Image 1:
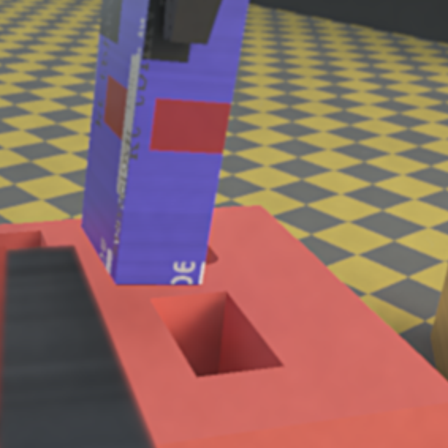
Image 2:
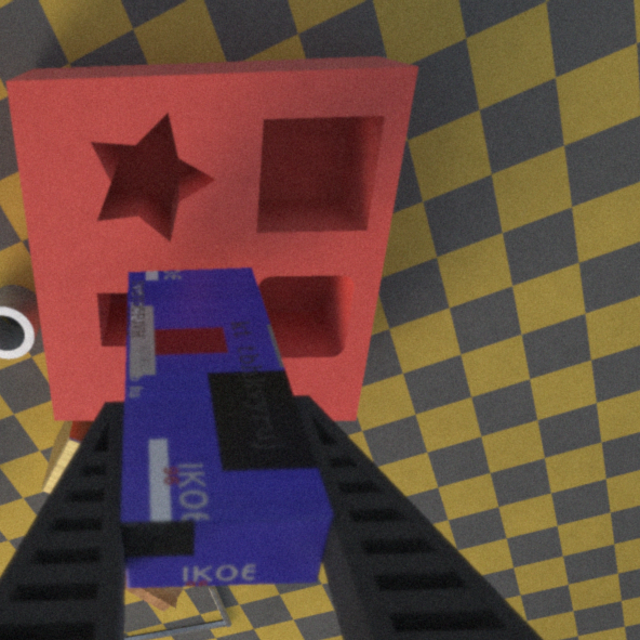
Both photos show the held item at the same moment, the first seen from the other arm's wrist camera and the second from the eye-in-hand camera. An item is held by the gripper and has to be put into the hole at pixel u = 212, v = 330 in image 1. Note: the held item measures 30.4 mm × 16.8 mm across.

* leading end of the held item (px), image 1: (136, 255)
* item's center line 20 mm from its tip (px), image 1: (149, 158)
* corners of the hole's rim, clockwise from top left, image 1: (149, 298), (226, 291), (285, 366), (196, 377)
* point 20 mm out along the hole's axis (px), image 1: (221, 240)
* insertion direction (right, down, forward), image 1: [-0.03, 0.87, 0.50]
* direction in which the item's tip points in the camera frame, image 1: [-0.11, 0.90, 0.43]
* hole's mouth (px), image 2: (153, 319)
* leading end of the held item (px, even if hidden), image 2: (189, 297)
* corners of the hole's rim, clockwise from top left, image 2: (96, 293), (208, 291), (207, 345), (101, 346)
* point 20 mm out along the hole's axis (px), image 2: (150, 357)
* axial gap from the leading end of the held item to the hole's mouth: 13.3 mm
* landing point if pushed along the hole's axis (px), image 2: (188, 276)
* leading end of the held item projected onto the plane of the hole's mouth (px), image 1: (134, 313)
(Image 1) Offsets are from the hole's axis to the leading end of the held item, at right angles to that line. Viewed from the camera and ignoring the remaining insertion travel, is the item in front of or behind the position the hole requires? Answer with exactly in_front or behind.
behind
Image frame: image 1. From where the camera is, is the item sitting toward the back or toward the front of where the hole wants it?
back
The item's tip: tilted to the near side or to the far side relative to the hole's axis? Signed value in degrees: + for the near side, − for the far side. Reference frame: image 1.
5
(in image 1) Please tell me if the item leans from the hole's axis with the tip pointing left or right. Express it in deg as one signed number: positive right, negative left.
-5
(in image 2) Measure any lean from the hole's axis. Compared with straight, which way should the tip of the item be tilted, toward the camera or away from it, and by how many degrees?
Away from the camera, 6°
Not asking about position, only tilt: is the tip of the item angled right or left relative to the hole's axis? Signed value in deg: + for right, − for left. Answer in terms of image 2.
-3
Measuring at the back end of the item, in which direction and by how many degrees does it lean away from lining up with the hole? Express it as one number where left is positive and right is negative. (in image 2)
-3°
